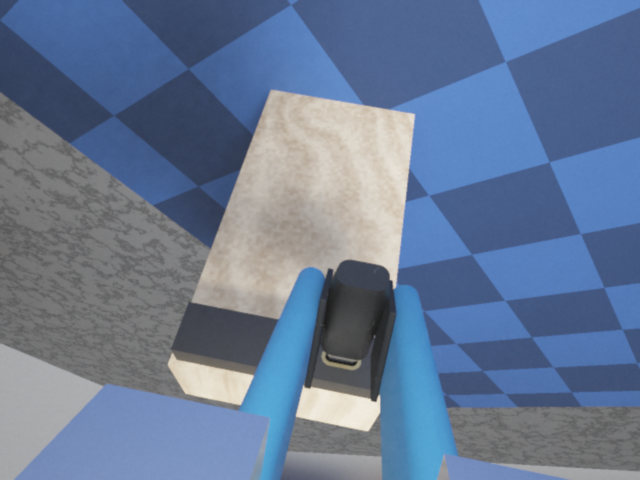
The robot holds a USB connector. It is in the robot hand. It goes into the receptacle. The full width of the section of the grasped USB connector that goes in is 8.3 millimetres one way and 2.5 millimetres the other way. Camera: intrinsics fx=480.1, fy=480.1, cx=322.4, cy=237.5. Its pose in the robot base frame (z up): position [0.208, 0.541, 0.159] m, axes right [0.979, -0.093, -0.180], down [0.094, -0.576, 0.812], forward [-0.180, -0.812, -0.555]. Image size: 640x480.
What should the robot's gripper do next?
It's lined up and straight, so slide it straight in.
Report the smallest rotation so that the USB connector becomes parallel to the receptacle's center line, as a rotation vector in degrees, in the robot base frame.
[0, 0, 0]
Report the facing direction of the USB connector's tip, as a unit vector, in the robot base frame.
[-0.16, -0.99, 0.00]
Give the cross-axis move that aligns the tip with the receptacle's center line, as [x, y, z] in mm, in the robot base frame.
[0.0, 0.0, -0.1]
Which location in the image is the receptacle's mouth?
x=341, y=358
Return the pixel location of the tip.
x=342, y=355
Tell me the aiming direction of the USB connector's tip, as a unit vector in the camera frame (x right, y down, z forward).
[-0.06, 0.55, 0.83]
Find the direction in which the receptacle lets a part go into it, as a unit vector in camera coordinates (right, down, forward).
[-0.06, 0.55, 0.83]
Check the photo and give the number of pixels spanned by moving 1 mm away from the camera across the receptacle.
3.5
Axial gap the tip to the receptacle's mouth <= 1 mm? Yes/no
no
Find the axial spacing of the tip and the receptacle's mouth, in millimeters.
3.1 mm
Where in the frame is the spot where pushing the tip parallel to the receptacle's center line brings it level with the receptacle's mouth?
x=341, y=359
